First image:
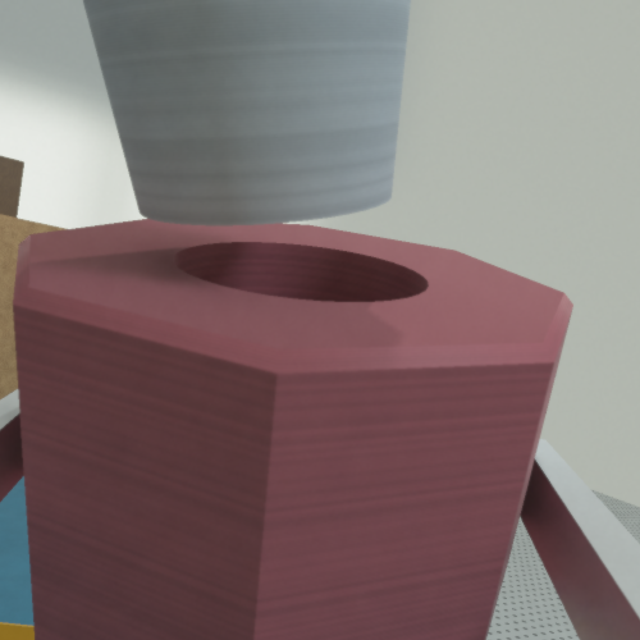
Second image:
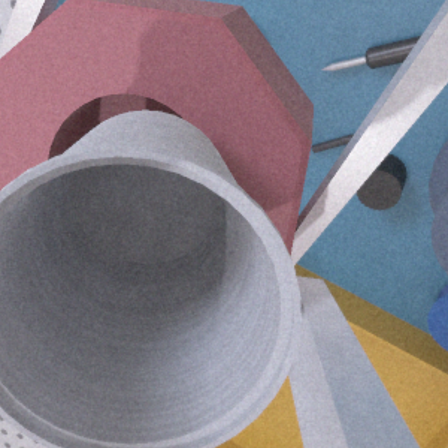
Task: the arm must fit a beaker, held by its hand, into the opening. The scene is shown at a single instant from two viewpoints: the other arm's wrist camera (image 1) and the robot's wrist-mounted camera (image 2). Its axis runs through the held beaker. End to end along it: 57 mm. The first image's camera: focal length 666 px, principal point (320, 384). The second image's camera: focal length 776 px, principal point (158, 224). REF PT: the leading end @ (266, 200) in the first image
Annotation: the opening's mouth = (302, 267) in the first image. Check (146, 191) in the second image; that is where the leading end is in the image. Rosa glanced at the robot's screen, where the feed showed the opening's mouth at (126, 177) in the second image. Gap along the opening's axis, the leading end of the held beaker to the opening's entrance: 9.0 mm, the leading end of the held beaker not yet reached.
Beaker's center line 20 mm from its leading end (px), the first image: (253, 31)
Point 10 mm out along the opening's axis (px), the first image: (309, 195)
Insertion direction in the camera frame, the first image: [-0.11, 0.92, 0.37]
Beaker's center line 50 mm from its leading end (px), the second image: (127, 298)
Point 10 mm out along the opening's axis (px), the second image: (115, 190)
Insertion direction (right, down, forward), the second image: [0.20, -0.31, 0.93]
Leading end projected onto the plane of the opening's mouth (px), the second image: (155, 179)
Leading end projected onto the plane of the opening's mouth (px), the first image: (261, 267)

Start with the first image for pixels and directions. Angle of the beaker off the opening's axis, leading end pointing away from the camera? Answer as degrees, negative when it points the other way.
2

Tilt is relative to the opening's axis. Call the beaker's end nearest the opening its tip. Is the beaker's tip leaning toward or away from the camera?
It's leaning away from the camera.

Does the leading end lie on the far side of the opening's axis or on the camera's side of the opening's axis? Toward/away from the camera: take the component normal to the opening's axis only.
Camera's side

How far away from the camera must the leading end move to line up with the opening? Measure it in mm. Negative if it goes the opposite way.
3

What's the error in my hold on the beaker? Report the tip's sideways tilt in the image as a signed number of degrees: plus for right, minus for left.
9°

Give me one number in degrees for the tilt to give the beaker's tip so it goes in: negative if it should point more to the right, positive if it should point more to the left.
+9°

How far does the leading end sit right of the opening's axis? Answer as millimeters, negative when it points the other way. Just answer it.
-6
